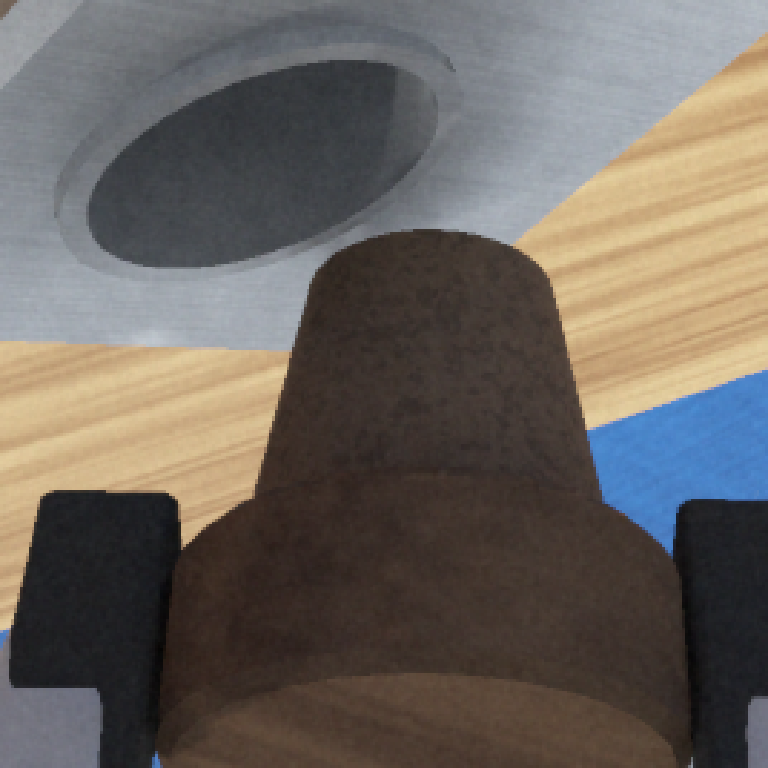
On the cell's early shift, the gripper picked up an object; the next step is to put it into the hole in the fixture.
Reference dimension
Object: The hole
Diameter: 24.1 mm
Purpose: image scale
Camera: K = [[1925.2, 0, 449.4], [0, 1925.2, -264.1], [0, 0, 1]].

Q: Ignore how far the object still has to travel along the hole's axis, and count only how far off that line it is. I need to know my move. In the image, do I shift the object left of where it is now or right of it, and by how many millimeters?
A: Left of it, 8 mm

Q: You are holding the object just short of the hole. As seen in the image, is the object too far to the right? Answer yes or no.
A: Yes

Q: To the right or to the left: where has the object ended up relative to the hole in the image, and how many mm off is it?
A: To the right, 8 mm

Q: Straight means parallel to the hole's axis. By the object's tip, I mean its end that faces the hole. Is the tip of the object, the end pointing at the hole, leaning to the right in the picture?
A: Yes

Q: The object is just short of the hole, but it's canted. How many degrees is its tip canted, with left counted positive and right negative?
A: -20°

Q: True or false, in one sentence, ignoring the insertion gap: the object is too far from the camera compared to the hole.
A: True, it is too far from the camera.

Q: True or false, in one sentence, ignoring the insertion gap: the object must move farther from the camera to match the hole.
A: False, it must not move farther from the camera.

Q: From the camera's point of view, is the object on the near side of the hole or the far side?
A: The far side.

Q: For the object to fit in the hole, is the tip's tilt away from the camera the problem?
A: Yes

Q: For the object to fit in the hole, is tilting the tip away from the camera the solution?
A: No
